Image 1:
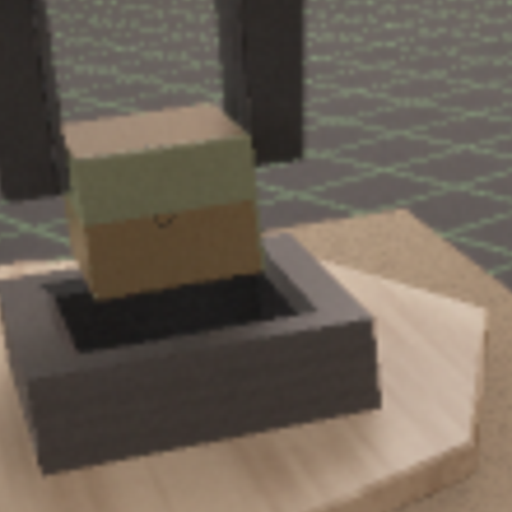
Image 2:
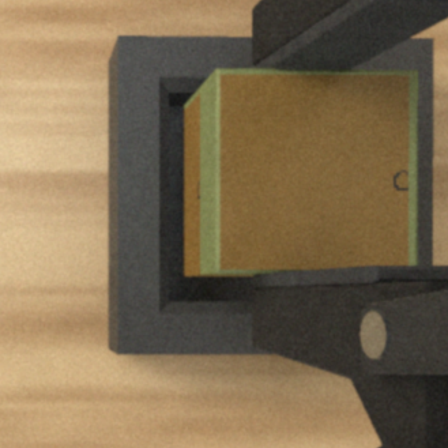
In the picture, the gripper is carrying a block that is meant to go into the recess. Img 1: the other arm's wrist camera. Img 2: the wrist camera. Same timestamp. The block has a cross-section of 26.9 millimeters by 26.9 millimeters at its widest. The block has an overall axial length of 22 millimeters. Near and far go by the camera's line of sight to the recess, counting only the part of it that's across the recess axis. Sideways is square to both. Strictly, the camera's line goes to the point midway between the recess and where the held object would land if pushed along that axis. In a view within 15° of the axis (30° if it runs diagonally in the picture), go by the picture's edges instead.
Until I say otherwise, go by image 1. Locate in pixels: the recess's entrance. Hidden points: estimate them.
(173, 297)

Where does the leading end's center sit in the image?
(167, 263)

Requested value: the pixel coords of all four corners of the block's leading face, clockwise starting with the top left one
(75, 256), (228, 230), (263, 272), (97, 300)

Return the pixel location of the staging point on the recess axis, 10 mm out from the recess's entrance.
(165, 238)

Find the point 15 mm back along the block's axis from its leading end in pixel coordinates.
(154, 174)

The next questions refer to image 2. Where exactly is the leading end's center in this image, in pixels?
(268, 191)

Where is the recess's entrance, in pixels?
(276, 195)

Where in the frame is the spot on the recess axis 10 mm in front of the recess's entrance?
(296, 187)

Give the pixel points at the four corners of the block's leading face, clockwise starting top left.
(186, 108), (350, 109), (349, 273), (186, 273)

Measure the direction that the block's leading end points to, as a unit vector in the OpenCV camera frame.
[-0.03, -0.01, 1.00]

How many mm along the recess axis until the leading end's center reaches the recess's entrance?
5 mm

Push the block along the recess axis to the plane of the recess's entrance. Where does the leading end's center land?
(259, 195)

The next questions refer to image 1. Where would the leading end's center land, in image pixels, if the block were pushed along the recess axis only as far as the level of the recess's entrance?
(171, 292)

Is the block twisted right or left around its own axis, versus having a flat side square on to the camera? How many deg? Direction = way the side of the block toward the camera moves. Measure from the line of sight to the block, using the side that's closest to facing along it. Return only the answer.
8.0° right

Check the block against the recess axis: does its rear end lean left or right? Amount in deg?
0.3° left

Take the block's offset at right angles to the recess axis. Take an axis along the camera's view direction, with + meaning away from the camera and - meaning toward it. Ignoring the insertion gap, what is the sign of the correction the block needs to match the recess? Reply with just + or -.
-

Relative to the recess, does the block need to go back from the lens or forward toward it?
Forward toward the lens, 3 mm.

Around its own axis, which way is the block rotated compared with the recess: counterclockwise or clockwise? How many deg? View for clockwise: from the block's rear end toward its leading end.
0.0°
